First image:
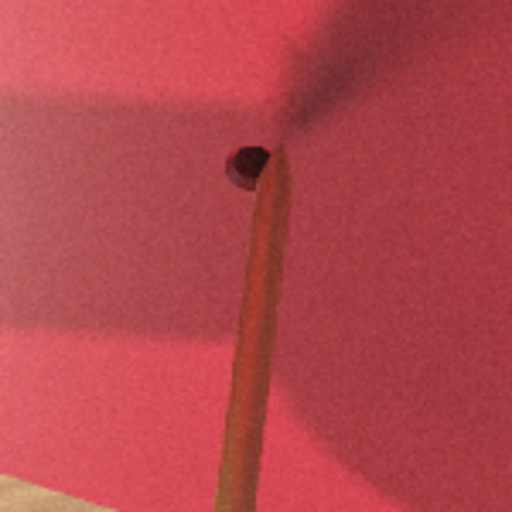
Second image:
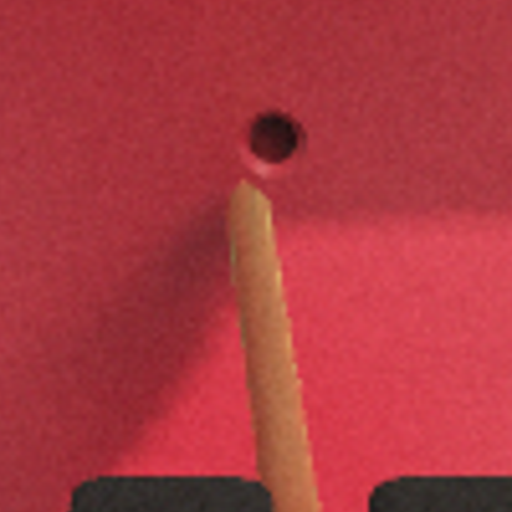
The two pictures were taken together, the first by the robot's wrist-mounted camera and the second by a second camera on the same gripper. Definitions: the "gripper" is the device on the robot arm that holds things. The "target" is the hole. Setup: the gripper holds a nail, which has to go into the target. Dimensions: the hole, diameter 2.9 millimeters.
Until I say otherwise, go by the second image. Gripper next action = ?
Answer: Move the nail 1.8 mm right and 2.2 mm closer to the camera. Then guide it straight in.
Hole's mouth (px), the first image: (253, 168)
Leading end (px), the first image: (280, 144)
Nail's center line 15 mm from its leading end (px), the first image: (259, 309)
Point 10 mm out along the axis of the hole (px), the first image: (243, 271)
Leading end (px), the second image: (243, 183)
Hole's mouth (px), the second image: (272, 144)
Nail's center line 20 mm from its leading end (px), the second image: (266, 338)
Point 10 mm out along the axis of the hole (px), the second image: (279, 217)
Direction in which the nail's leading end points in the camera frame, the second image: [-0.12, -0.57, 0.82]
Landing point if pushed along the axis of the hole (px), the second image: (243, 182)
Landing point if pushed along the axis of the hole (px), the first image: (280, 143)
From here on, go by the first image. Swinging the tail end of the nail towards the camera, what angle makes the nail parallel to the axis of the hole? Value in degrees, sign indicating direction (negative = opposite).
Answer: 1
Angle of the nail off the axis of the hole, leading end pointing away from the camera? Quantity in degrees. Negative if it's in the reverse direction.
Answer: -1
